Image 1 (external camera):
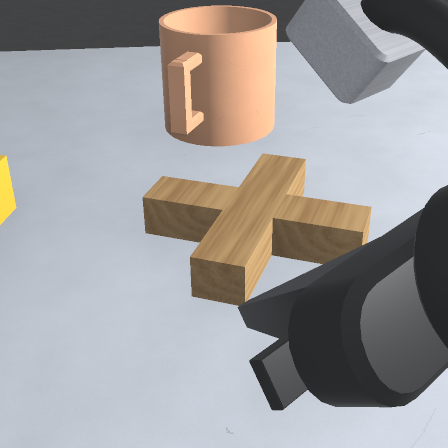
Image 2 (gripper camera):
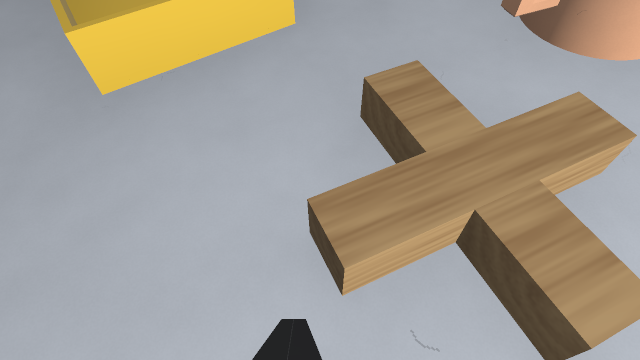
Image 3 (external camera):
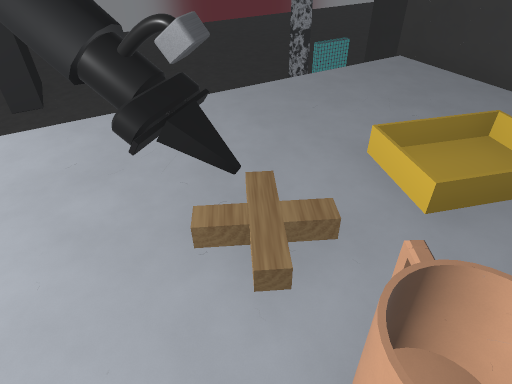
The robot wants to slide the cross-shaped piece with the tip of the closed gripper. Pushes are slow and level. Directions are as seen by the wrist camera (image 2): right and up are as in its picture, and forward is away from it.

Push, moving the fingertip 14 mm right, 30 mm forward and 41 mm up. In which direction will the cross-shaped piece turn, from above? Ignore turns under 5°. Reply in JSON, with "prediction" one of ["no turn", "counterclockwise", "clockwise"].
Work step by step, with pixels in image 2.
The push goes from (294, 330) to (337, 192).
In image 2, it goes mostly up.
The center of mass is at (471, 184).
The push's line passes left of the center of mass.
Pushing up, left of the center of mass, turns it clockwise.
Answer: {"prediction": "clockwise"}
